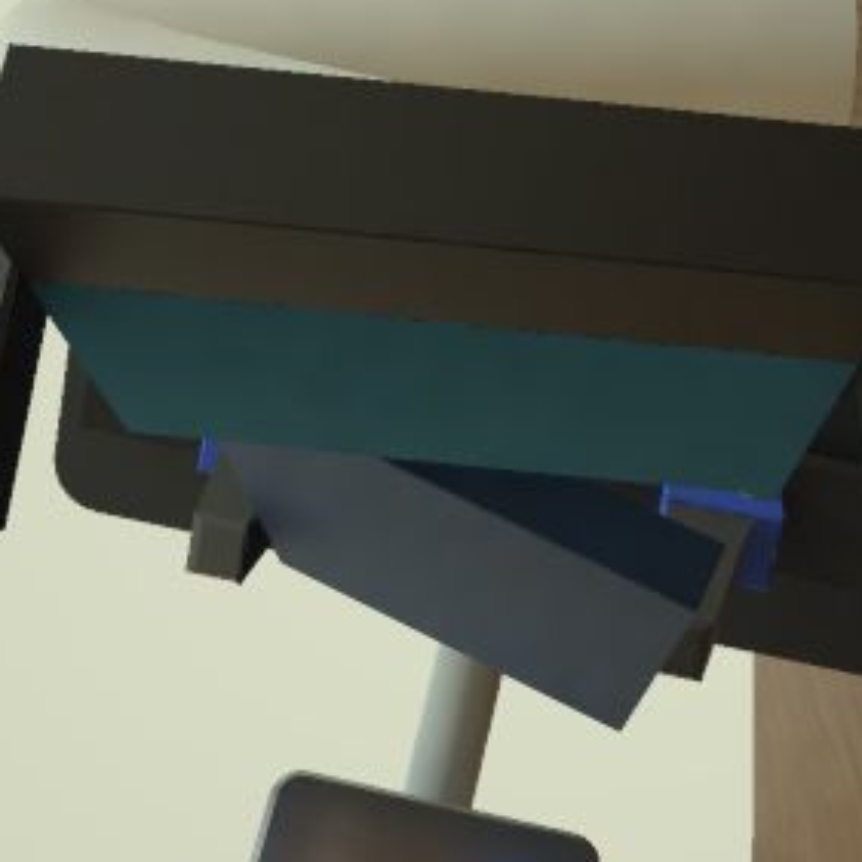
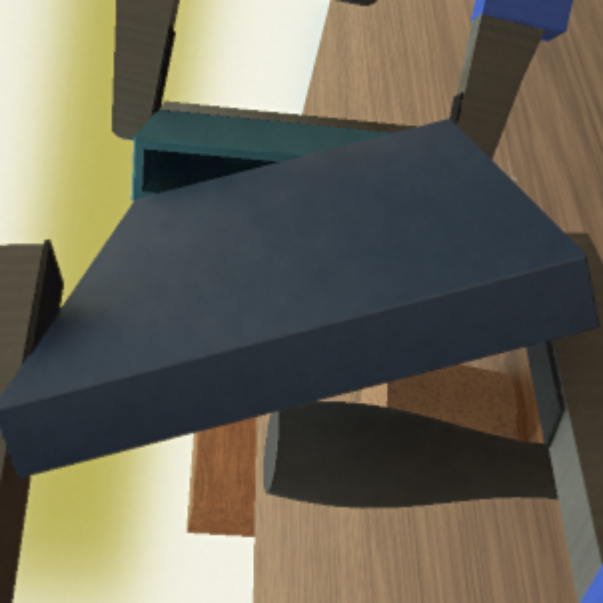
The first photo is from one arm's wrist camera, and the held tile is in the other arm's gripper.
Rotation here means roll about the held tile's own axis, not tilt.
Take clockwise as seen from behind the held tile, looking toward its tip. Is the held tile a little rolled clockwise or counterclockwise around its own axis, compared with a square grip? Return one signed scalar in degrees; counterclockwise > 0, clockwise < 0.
14
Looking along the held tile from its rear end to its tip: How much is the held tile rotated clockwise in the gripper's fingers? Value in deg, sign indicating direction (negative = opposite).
-14
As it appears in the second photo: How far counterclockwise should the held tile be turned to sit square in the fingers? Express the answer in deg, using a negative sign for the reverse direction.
-14
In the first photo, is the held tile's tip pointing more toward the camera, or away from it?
Toward
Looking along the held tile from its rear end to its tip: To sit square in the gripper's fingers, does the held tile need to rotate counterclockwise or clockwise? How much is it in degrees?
14 degrees clockwise
